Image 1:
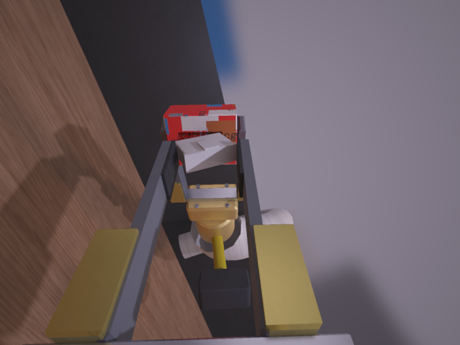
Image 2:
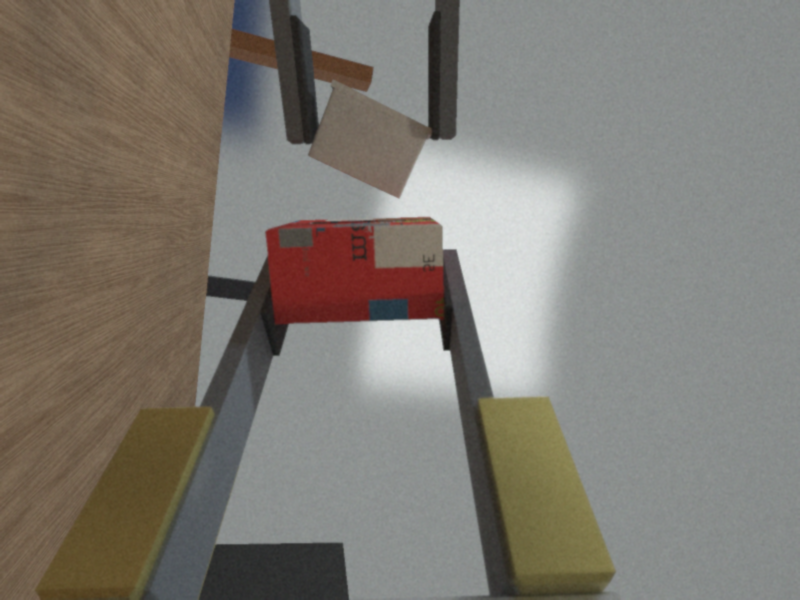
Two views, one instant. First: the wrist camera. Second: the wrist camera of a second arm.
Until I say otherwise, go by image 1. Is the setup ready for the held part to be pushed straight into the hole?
No. Tilt the held part's rear end 25° left and 8° farther from the camera, pivoting on its leading end. Move the held part 2.2 mm farther from the camera. Then slide it straight in.
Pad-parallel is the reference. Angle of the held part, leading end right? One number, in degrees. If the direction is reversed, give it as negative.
-26
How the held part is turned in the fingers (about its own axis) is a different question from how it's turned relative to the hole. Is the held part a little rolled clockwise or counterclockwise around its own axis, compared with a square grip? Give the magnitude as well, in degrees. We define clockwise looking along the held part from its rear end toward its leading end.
0°
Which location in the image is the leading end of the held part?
[198, 144]
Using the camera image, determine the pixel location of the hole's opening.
[200, 139]
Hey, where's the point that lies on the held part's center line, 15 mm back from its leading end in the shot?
[207, 152]
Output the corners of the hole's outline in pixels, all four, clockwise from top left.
[176, 132], [222, 131], [223, 146], [178, 147]
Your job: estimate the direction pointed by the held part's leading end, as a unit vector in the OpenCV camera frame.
[-0.46, -0.44, 0.77]
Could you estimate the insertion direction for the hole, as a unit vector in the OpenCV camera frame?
[-0.02, -0.50, 0.87]
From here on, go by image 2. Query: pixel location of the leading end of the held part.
[355, 178]
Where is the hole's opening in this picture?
[356, 221]
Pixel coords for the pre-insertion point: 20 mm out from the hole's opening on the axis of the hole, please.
[353, 159]
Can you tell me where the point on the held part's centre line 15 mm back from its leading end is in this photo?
[373, 134]
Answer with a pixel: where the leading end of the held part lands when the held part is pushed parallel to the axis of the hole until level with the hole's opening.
[357, 221]
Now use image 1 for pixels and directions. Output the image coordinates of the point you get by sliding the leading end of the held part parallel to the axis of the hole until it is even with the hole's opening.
[200, 136]
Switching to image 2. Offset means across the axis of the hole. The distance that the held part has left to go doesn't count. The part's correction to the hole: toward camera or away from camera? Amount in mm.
Toward camera, 2.2 mm.
